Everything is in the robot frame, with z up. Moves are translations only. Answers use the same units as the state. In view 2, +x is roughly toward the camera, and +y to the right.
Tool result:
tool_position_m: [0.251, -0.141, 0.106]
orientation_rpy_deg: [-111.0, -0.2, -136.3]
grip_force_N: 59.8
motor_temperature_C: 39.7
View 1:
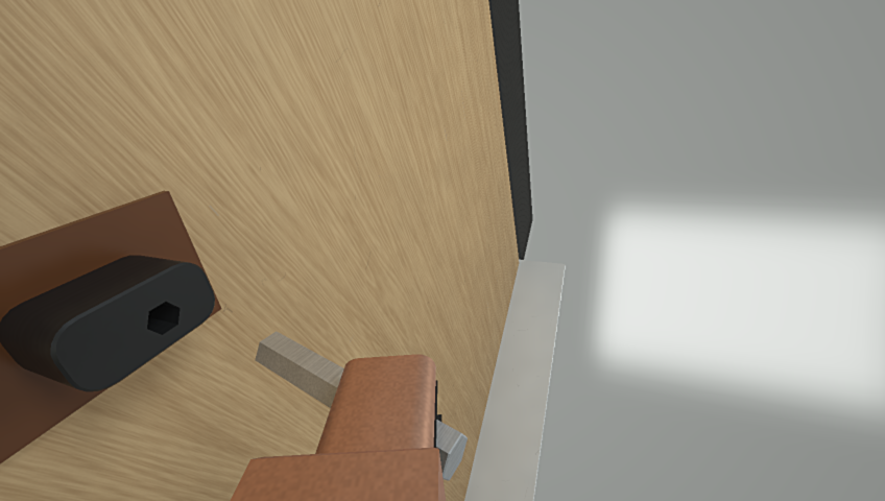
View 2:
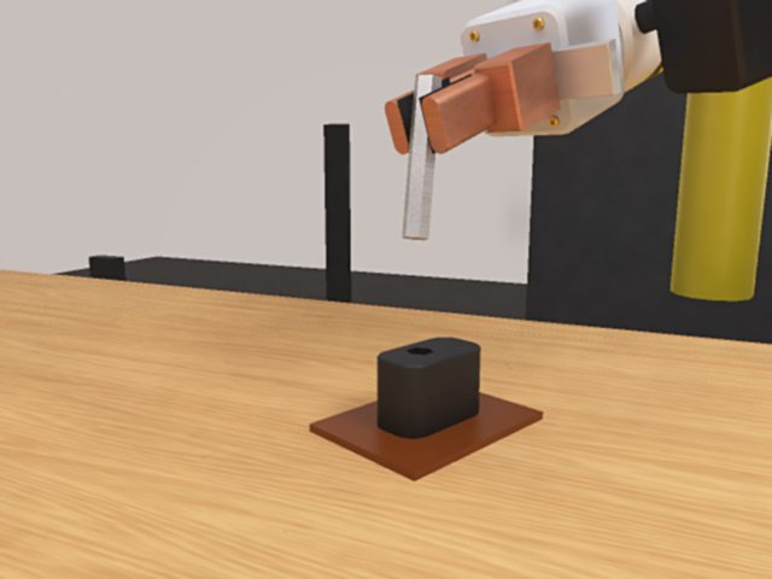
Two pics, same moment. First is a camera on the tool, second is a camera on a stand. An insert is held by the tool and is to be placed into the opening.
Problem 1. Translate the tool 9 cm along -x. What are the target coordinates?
[0.161, -0.141, 0.106]
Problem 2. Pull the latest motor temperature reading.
39.7 C
